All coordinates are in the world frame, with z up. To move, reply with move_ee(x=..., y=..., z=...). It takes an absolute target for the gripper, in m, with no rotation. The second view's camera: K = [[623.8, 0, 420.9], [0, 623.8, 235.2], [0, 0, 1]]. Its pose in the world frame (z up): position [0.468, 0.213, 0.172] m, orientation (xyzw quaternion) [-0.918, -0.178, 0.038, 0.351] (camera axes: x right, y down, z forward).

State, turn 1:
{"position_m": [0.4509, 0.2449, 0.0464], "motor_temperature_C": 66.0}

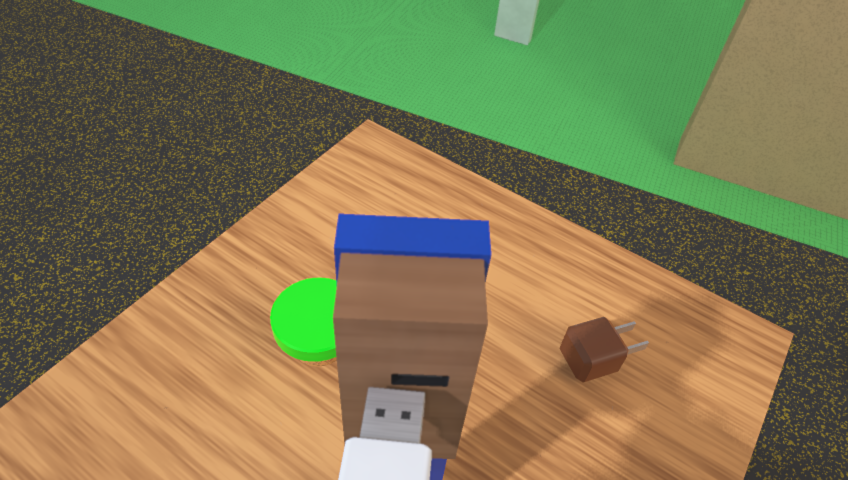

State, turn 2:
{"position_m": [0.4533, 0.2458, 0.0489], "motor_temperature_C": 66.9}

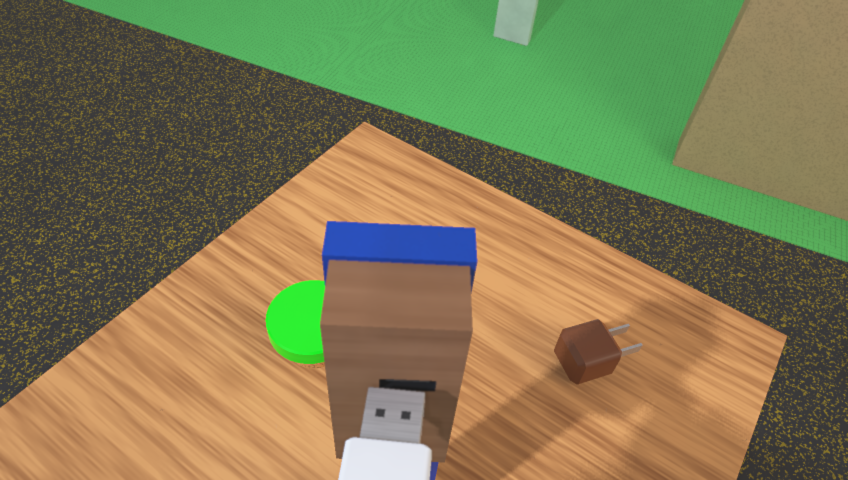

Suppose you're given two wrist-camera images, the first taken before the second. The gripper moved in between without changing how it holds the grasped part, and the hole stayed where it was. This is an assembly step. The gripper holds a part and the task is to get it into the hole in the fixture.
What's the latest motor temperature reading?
66.9 C
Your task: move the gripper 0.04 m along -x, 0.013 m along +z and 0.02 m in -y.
move_ee(x=0.4133, y=0.2258, z=0.0619)
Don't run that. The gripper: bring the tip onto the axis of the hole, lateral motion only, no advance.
move_ee(x=0.4554, y=0.2466, z=0.0470)
